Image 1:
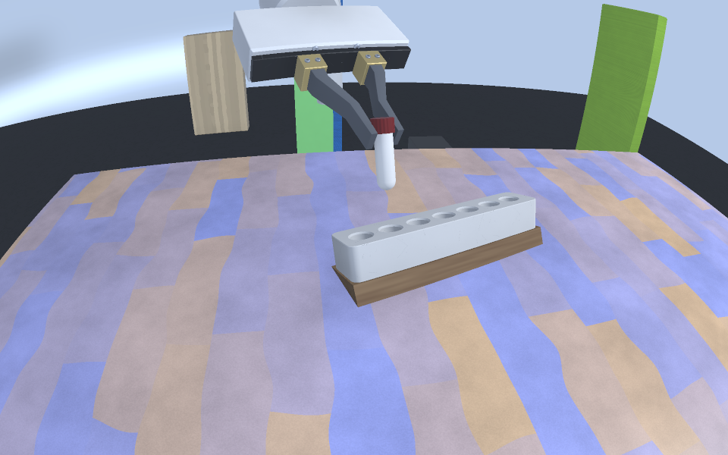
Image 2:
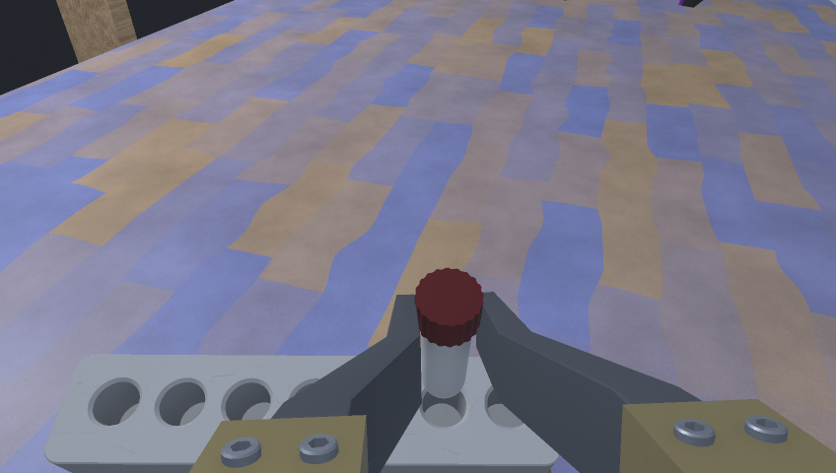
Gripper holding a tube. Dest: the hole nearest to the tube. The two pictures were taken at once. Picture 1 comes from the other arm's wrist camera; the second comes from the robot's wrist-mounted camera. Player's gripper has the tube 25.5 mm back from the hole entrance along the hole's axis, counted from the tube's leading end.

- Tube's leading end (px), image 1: [386, 189]
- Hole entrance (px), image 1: [390, 228]
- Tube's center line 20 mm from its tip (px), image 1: [384, 159]
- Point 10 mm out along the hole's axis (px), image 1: [389, 213]
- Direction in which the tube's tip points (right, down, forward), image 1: [0.08, 0.94, 0.33]
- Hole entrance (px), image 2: [444, 403]
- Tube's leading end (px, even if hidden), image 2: [442, 384]
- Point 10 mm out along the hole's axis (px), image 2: [445, 392]
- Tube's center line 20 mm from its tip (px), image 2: [445, 352]
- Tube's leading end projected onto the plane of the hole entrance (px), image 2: [439, 413]
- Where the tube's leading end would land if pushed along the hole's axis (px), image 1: [390, 226]
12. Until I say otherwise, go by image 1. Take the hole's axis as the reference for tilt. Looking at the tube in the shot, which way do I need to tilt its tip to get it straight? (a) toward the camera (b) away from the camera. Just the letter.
a
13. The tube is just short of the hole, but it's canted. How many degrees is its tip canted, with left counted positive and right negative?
+2°
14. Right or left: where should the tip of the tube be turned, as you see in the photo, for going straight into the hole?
right
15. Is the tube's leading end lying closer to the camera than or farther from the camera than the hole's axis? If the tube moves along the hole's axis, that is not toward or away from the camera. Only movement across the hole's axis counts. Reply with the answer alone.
Farther
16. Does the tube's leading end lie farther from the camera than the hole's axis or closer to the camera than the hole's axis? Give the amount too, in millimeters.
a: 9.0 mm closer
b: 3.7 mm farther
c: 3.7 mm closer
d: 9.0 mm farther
b
